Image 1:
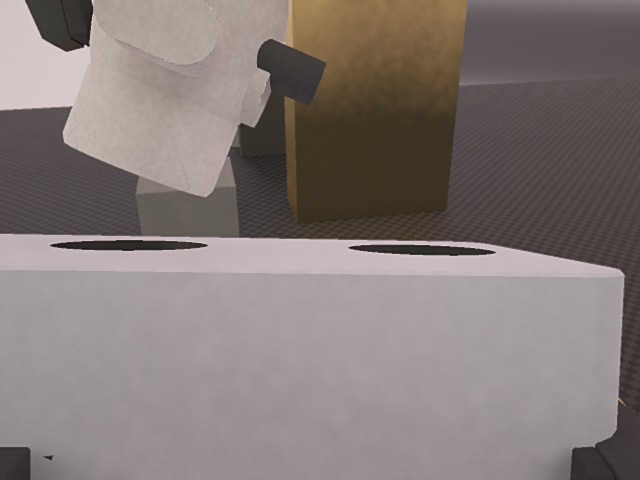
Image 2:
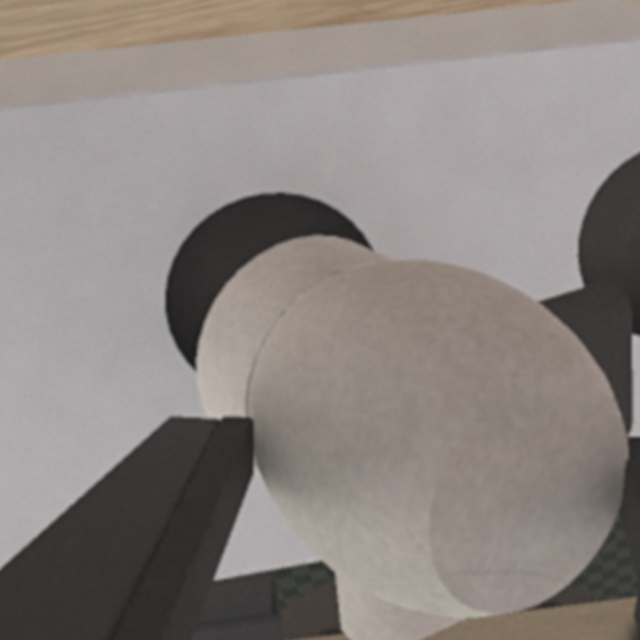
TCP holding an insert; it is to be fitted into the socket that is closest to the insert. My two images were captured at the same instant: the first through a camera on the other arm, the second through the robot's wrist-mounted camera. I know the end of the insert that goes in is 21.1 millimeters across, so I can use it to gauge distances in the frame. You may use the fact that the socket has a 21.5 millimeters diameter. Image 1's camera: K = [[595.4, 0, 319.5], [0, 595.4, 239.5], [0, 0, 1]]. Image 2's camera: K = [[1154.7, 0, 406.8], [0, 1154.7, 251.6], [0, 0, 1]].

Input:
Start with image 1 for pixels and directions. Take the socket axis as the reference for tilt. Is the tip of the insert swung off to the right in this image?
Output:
No.

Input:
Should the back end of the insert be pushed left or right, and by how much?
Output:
Left, 20°

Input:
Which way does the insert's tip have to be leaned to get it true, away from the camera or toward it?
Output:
Toward

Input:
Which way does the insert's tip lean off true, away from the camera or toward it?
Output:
Away

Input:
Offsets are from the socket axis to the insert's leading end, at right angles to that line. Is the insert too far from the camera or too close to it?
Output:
Too close to the camera, by 1.7 mm.

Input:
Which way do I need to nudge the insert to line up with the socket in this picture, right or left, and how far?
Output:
Left, 0.8 mm

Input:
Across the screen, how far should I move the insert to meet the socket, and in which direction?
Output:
0.8 mm to the left
